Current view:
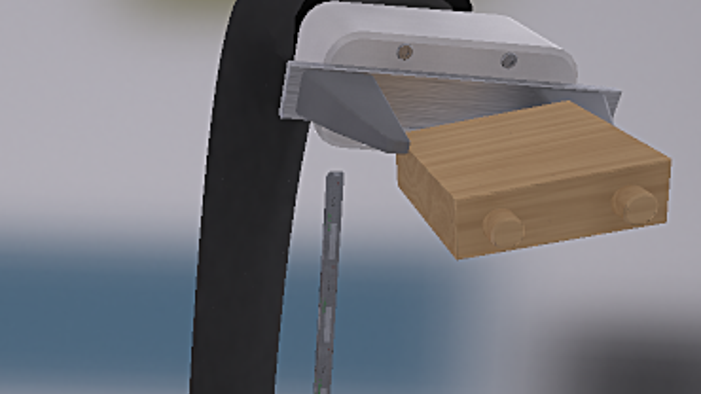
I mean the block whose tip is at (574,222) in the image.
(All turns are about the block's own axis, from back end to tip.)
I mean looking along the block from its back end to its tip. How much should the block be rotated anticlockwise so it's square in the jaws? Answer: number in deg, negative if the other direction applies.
16
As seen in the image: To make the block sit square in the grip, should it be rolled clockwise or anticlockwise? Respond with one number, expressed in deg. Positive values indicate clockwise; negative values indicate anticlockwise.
16
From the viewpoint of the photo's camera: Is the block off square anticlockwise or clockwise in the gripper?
anticlockwise
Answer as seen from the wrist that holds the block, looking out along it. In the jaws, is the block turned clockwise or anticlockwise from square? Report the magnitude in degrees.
clockwise, 16°
